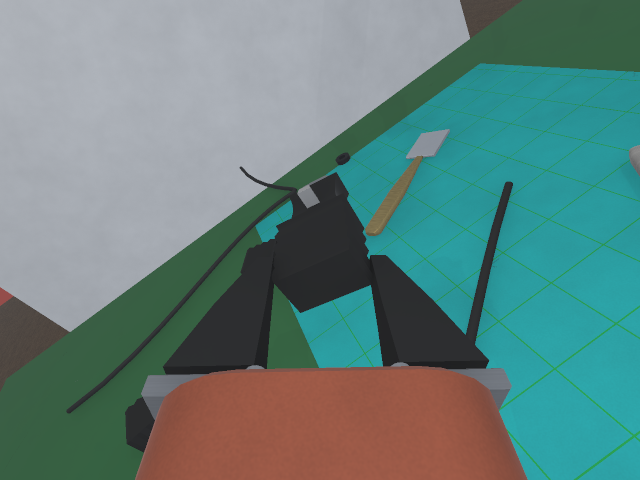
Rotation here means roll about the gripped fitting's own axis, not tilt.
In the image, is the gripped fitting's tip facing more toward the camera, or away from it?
away
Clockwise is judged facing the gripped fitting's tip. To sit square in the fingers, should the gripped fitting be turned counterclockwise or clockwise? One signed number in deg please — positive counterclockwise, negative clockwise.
29
